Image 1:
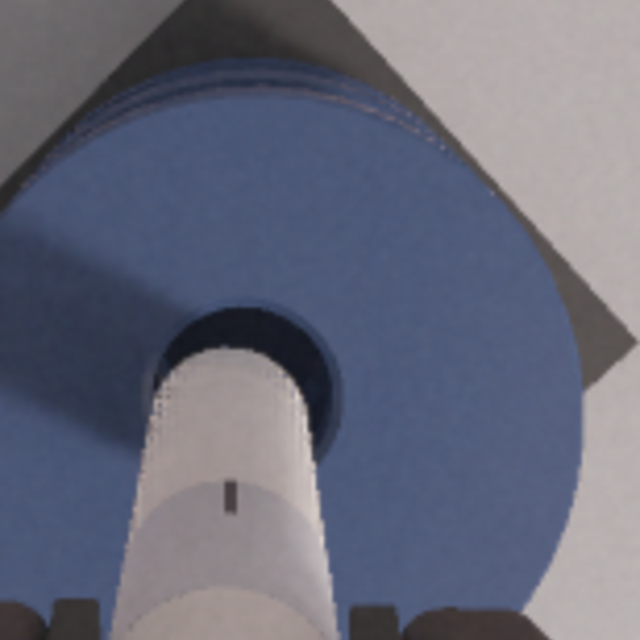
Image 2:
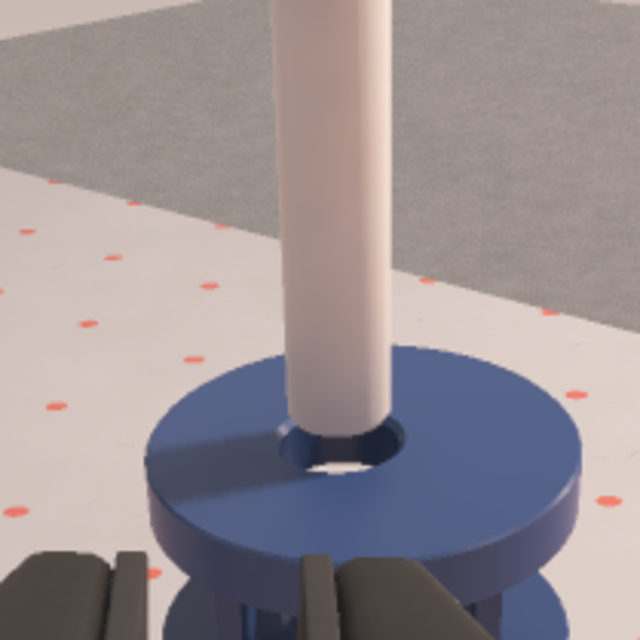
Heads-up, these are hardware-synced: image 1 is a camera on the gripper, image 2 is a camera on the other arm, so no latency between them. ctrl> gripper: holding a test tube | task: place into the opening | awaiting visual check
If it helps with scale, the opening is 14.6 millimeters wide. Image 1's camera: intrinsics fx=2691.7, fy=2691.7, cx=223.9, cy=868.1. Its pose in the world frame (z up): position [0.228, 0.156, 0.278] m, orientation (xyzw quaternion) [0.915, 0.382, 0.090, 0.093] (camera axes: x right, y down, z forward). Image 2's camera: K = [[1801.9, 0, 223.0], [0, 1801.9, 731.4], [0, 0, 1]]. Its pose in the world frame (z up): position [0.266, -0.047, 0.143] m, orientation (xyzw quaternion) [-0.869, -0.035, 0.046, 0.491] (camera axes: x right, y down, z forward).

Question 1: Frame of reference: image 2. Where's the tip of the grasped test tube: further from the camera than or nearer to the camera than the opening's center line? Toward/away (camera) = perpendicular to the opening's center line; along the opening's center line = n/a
nearer
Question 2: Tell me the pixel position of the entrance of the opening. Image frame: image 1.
[242, 399]
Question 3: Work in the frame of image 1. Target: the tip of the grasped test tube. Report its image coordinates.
[228, 425]
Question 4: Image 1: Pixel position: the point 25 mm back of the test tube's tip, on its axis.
[227, 487]
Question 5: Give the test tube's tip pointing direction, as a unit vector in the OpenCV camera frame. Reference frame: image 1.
[0.00, -0.33, 0.94]
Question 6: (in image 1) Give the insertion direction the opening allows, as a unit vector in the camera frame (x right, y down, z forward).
[0.00, -0.33, 0.94]
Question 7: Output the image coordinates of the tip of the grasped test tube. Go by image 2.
[339, 413]
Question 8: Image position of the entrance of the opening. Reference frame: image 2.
[339, 438]
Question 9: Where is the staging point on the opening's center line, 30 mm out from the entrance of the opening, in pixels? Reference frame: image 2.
[334, 203]
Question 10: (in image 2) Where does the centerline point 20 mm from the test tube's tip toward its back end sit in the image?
[335, 257]
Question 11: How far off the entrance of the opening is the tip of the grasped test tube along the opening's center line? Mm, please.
4 mm
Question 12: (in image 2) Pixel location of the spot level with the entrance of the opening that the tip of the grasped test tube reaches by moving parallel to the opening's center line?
[339, 445]
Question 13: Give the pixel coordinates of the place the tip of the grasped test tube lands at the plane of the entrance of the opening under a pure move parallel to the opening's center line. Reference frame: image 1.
[228, 415]
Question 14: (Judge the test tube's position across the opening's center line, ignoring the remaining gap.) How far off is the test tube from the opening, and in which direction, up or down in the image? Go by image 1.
1 mm down
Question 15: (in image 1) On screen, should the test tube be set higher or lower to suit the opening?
higher
